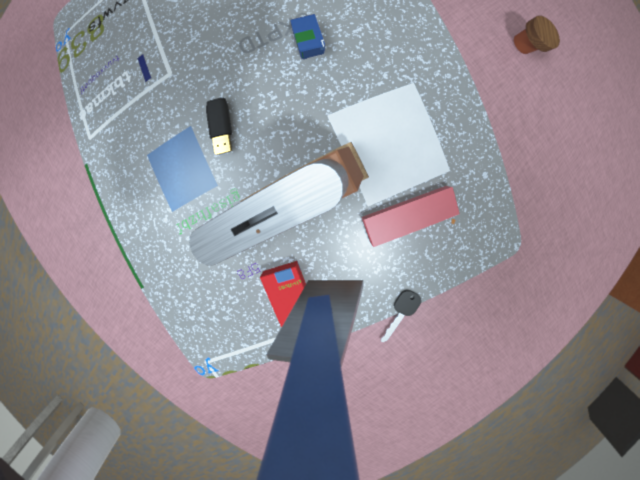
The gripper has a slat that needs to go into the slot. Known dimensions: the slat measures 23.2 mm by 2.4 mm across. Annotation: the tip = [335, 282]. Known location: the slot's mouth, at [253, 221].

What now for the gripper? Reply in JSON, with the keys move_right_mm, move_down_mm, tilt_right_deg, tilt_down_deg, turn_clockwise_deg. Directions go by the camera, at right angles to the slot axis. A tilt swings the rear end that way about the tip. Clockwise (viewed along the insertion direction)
{"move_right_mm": -37.3, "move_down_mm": -21.7, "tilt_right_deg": 4, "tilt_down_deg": -5, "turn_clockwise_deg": -19}
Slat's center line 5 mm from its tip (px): [332, 289]
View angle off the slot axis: 30.1°
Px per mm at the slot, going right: 2.1
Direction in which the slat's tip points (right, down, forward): [0.26, -0.42, 0.87]
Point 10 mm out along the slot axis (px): [242, 229]

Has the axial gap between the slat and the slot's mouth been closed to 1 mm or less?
No
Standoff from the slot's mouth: 6.5 mm
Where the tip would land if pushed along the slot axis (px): [337, 275]
